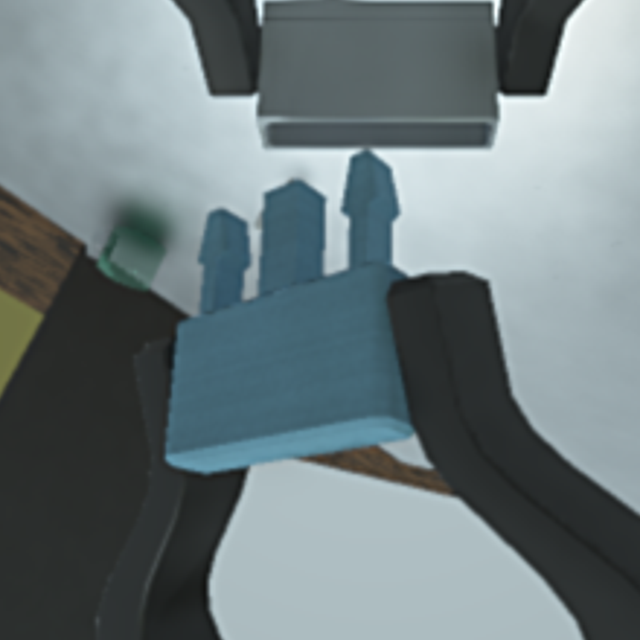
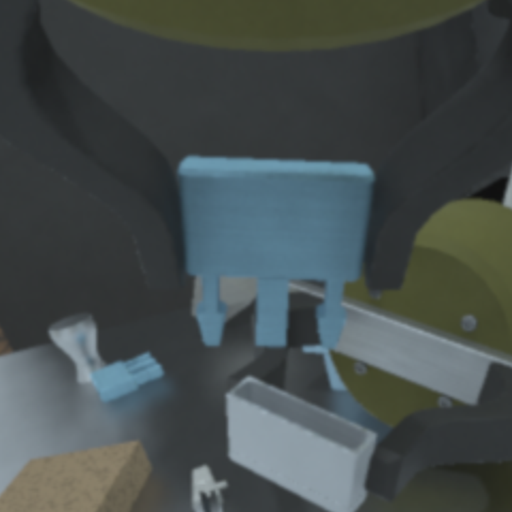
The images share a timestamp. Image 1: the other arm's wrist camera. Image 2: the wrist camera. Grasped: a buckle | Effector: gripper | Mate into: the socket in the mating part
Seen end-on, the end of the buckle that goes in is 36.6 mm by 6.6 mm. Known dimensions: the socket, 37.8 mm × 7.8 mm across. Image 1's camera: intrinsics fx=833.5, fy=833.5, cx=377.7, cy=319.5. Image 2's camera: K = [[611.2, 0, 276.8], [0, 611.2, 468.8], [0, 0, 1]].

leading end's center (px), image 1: (295, 192)
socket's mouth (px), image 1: (378, 135)
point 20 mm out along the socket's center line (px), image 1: (378, 242)
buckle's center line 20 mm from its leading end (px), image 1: (289, 309)
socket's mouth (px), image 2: (299, 412)
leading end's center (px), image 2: (270, 340)
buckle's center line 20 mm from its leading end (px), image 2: (273, 265)
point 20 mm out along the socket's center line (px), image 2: (302, 346)
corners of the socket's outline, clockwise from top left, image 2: (231, 393), (249, 378), (371, 433), (355, 451)
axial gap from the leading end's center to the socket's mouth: 13.8 mm
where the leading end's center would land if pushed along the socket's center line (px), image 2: (270, 383)
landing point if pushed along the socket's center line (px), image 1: (298, 116)
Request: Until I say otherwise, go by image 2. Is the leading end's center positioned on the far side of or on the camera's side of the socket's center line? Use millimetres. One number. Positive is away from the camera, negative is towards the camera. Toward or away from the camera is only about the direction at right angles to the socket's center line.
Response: 11.8
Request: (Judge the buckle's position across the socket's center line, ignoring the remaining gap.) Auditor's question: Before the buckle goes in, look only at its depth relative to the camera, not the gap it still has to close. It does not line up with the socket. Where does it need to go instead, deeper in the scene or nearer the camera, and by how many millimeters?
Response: Nearer the camera, 11.8 mm
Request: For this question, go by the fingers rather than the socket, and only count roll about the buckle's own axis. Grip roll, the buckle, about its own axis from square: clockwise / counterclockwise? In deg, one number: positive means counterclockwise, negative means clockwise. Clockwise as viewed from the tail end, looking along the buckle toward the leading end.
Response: 0
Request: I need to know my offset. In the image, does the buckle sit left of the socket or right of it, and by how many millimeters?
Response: Left of it, 7.8 mm
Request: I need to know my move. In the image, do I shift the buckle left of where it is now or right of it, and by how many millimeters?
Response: Right of it, 7.8 mm
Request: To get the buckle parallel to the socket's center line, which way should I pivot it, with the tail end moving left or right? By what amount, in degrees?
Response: 1° left
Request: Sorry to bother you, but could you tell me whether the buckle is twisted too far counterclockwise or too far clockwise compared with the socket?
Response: Counterclockwise
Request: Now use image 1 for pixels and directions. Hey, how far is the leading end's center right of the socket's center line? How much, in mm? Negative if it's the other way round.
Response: -13.3
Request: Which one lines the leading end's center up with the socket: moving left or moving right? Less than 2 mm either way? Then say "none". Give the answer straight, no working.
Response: right
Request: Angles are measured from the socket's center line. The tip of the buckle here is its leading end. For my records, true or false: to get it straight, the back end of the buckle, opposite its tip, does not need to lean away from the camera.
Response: False
